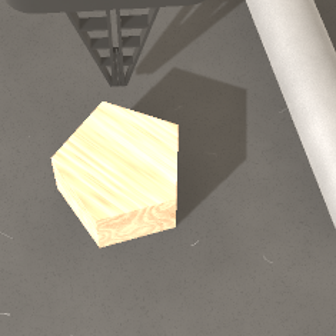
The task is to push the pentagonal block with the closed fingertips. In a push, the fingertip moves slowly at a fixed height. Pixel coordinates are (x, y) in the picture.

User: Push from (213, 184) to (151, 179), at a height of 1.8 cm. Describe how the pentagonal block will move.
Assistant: It slides along with almost no turn.
